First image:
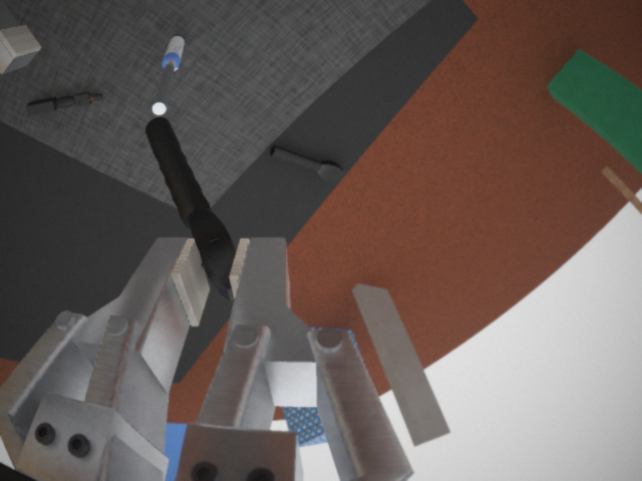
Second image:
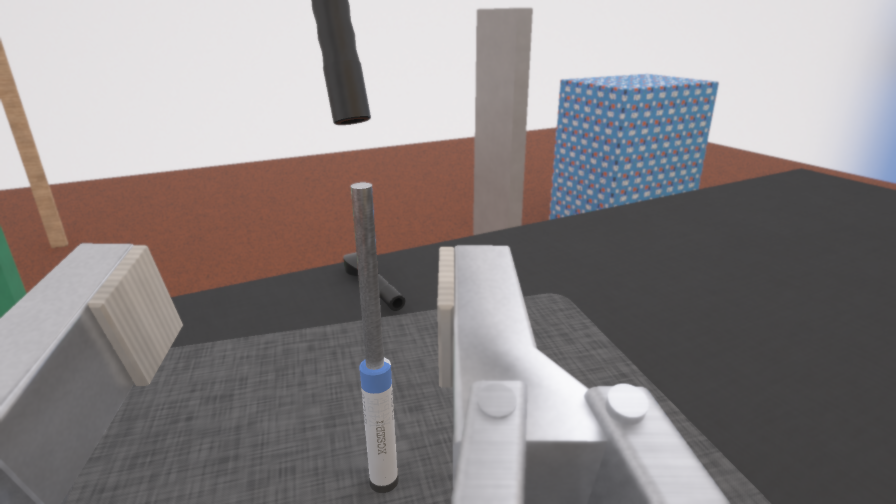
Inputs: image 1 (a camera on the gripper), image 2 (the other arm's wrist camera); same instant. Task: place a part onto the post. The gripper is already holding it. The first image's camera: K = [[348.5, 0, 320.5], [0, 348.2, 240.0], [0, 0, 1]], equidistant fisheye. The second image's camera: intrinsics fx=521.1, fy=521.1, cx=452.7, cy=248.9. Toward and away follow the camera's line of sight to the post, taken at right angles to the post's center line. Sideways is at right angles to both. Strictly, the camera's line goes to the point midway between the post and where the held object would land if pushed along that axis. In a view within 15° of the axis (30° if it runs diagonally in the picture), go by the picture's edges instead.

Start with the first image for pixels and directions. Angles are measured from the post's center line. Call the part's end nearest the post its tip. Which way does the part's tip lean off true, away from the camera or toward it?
Toward
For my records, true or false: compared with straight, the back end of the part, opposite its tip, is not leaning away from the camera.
False
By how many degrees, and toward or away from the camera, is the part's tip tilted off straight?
3 degrees, toward the camera.
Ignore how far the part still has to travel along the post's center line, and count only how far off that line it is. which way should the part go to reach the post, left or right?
left
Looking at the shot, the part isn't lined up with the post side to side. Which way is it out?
Right
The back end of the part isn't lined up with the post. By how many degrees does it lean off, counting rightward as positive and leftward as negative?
+20°
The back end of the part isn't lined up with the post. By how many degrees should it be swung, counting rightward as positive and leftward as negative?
-20°
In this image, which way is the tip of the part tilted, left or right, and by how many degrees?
Left, 20 degrees
